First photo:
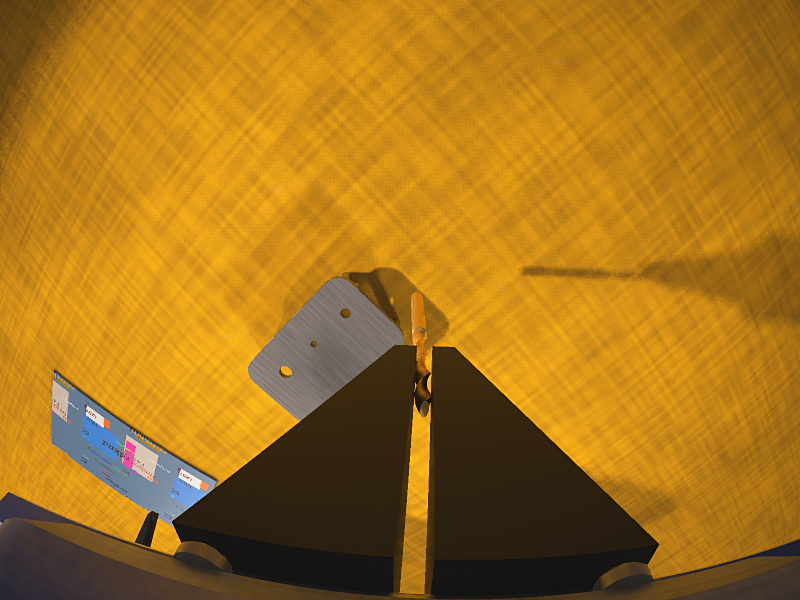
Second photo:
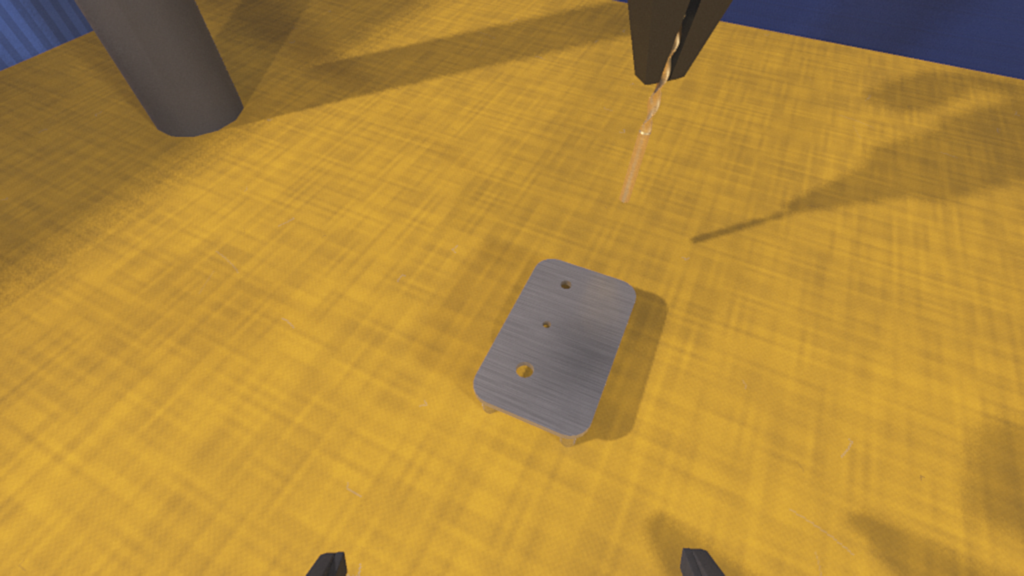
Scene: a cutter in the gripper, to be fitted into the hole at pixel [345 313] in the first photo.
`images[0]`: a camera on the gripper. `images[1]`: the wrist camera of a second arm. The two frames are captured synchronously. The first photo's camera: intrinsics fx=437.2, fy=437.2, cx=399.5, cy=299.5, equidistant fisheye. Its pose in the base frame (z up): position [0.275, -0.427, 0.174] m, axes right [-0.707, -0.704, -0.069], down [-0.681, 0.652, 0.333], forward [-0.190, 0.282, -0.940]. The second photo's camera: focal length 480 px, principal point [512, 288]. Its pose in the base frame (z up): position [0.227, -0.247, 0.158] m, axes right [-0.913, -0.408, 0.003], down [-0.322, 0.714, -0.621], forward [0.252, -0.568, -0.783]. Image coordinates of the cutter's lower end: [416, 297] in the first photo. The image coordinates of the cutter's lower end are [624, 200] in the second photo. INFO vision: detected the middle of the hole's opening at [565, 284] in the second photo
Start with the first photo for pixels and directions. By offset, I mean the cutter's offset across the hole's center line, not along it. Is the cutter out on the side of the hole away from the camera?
No

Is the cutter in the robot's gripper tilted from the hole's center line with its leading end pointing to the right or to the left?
left

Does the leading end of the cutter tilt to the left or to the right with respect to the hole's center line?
left

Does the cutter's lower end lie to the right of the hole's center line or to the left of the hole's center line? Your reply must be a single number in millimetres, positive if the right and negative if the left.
+22.6

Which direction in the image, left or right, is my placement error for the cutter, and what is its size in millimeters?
Right, 22.6 mm
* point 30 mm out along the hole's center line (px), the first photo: [328, 346]
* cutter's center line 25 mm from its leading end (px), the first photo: [418, 327]
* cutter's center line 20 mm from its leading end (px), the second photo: [637, 154]
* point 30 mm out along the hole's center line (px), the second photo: [574, 227]
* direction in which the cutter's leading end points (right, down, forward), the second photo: [-0.06, 0.63, 0.77]
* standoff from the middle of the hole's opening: 21.2 mm
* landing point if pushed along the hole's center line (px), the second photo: [614, 239]
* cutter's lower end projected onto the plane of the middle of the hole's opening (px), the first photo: [418, 279]
